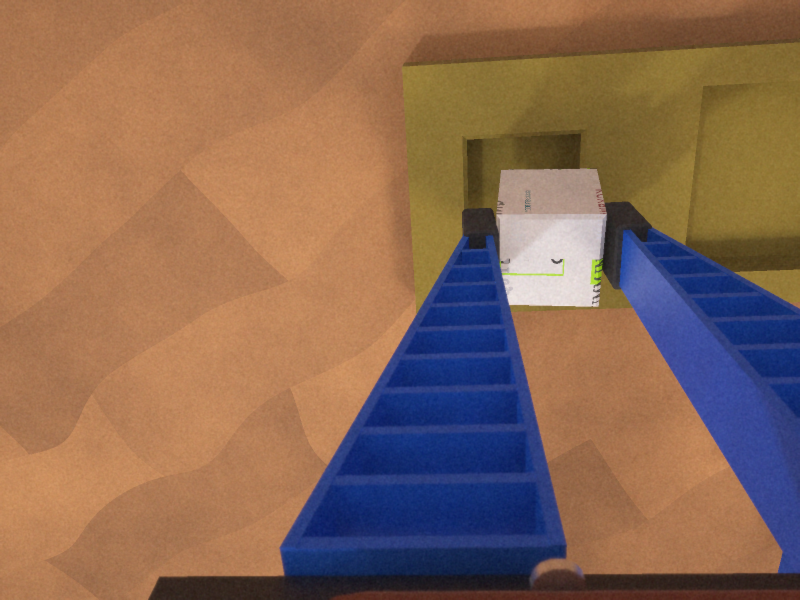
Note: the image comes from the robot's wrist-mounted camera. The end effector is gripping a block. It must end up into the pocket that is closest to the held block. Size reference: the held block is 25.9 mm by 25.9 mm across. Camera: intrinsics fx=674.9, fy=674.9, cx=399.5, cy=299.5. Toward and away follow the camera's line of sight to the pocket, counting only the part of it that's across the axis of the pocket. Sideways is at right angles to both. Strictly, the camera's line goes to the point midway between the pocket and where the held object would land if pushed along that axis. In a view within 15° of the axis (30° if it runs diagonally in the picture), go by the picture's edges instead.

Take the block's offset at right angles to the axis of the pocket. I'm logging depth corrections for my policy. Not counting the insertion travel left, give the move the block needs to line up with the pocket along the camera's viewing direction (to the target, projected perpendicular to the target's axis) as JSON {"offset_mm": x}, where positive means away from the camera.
{"offset_mm": -5.1}

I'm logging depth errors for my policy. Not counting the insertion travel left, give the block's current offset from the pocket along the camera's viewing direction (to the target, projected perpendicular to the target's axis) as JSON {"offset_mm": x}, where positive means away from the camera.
{"offset_mm": 5.1}

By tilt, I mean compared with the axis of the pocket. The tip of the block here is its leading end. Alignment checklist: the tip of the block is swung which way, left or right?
right

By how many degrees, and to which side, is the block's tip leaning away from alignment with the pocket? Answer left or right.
10 degrees, right

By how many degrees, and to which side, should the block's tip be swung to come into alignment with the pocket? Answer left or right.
10 degrees, left

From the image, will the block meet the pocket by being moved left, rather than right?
Yes

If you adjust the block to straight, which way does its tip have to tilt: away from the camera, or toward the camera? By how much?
Away from the camera, 4 degrees

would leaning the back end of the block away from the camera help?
no

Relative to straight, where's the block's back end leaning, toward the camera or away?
It's leaning away from the camera.
